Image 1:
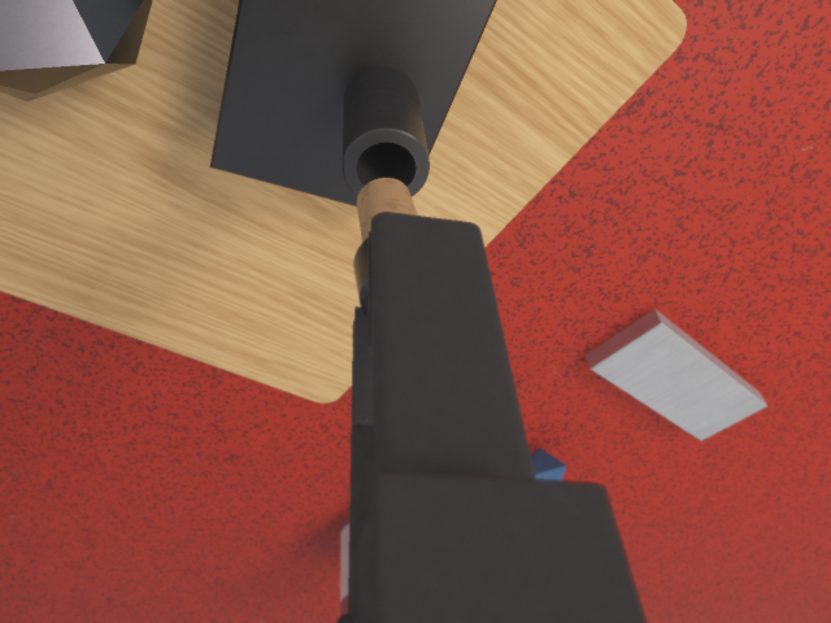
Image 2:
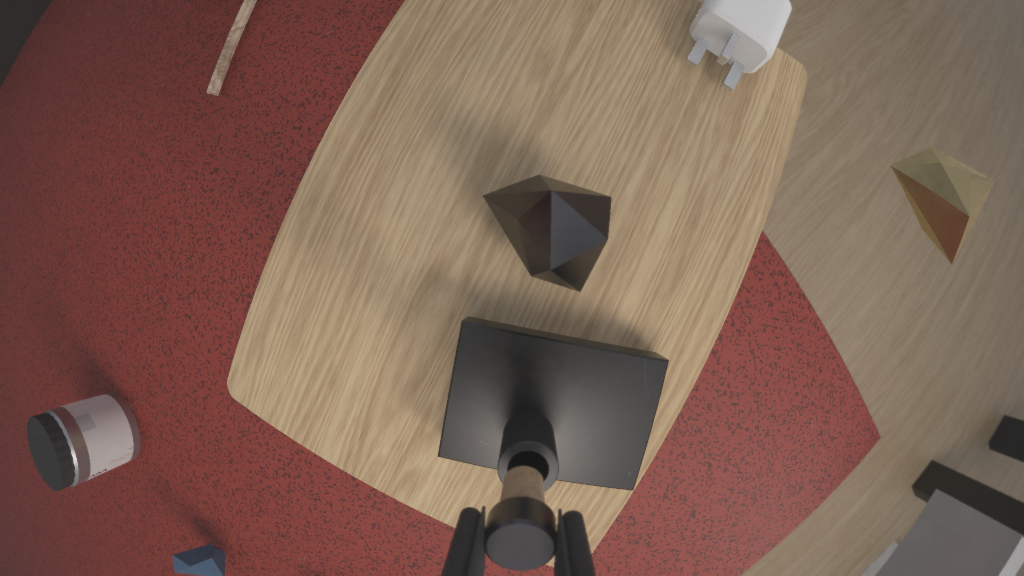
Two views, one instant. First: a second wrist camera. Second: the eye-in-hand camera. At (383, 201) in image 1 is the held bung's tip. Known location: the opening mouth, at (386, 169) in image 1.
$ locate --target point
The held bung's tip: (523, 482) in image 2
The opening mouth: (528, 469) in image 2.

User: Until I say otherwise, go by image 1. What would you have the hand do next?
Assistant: Swing the held bung's back end 6 degrees left, pivoting on its tip. Shift the held bung 1.1 mm right and 1.3 mm closer to the camera. Then push it straight in.
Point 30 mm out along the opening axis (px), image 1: (391, 245)
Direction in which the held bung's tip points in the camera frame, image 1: [-0.18, -0.71, 0.68]
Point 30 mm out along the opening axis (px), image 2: (527, 512)
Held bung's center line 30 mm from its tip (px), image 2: (520, 542)
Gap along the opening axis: 11.7 mm
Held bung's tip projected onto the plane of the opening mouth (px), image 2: (523, 467)
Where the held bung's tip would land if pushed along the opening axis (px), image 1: (382, 174)
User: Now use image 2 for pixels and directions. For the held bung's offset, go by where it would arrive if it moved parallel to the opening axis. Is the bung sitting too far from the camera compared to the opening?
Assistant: No
